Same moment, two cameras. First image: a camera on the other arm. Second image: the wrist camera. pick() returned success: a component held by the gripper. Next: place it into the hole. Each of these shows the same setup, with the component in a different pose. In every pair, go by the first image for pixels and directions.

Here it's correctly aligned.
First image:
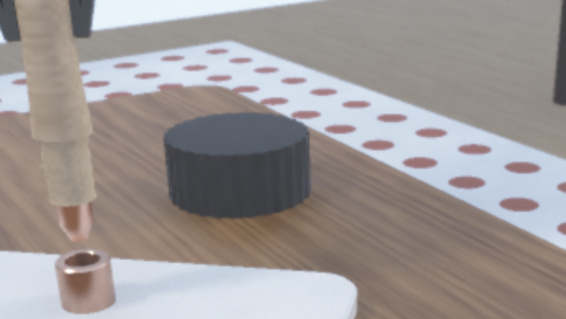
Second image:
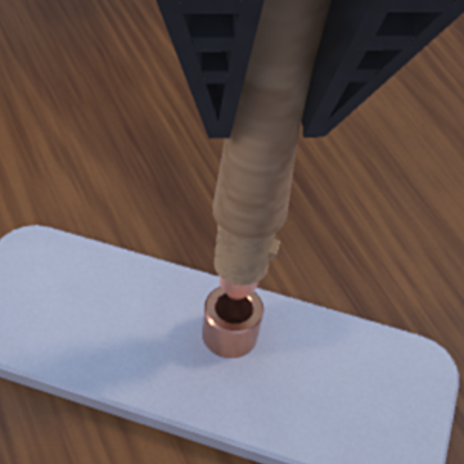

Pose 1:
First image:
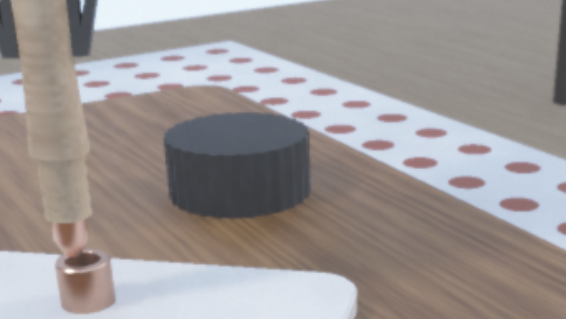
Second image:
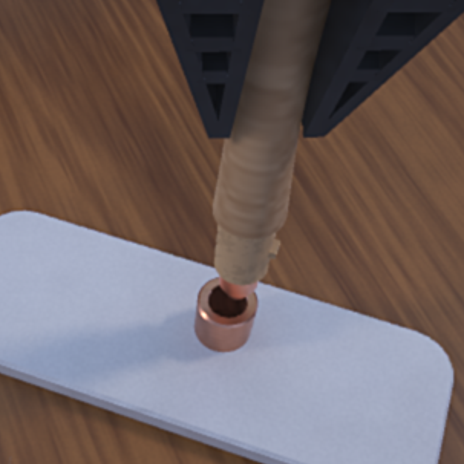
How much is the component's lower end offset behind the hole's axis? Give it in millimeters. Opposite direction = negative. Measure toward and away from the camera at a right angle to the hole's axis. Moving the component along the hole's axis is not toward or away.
-0.4

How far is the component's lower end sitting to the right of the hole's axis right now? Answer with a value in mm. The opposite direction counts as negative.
-1.6

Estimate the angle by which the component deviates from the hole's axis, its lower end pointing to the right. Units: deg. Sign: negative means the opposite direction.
-1.1
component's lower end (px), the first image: [73, 253]
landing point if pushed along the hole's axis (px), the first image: [74, 261]

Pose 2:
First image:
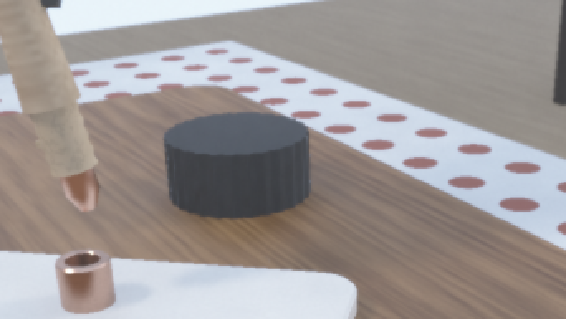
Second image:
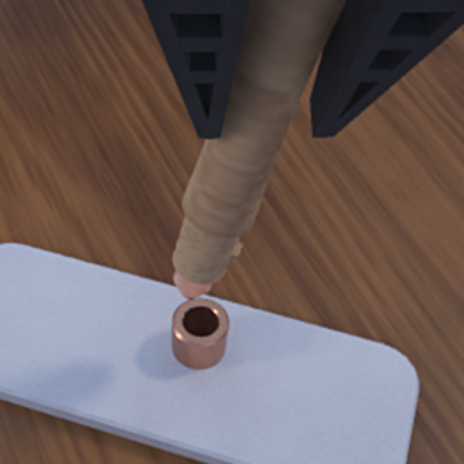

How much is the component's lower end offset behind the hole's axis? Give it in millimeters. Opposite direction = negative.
0.3

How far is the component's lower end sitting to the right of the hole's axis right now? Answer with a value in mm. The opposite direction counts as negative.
2.9

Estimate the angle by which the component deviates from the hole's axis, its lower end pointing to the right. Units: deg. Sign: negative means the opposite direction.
10.5
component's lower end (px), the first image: [88, 207]
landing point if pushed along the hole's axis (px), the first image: [96, 257]
